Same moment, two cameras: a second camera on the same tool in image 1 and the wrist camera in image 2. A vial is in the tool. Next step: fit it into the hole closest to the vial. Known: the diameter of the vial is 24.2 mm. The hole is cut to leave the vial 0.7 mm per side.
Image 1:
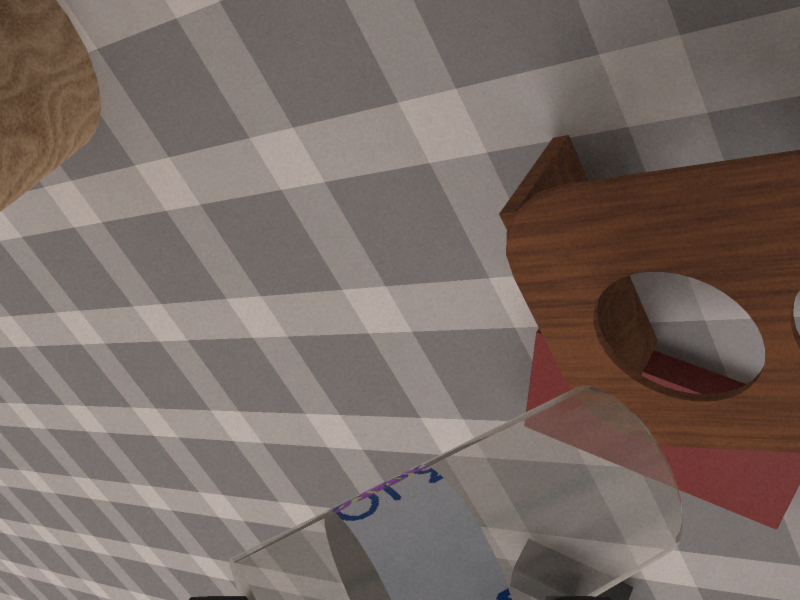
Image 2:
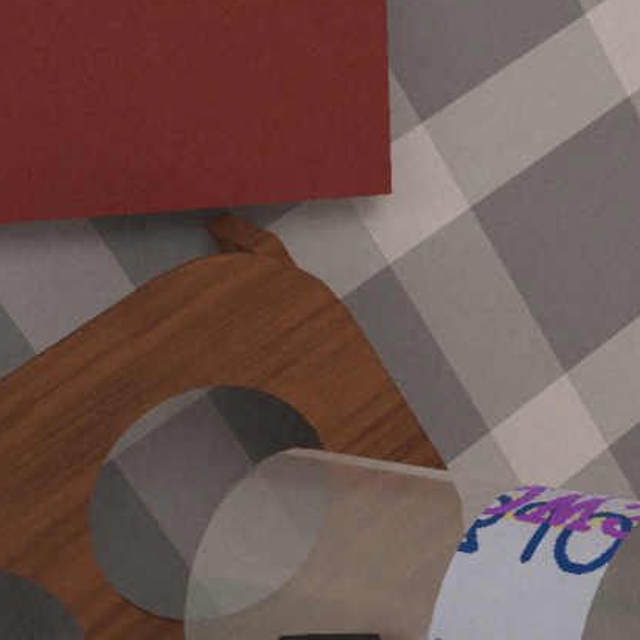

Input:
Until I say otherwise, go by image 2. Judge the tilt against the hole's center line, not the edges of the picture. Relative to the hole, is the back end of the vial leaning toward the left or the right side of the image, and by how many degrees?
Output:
Toward the right side, 32 degrees

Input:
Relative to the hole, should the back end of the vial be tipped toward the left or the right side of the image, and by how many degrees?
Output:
Toward the left side, 32 degrees

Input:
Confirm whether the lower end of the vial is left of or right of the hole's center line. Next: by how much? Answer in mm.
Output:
0.9 mm left

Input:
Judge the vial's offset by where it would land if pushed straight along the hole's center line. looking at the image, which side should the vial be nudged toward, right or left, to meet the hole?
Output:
right
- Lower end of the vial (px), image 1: (625,466)
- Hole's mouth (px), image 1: (675,339)
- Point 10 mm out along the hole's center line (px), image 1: (654,386)
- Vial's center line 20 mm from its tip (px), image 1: (498,534)
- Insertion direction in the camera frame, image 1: [0.48, -0.64, 0.61]
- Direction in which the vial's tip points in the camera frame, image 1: [0.87, -0.37, 0.33]
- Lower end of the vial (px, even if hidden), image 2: (274,582)
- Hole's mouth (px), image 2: (215,505)
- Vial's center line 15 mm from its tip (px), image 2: (408,612)
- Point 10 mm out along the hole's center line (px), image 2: (241,534)
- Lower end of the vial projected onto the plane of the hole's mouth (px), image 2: (207,504)
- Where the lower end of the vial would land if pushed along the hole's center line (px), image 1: (681,342)
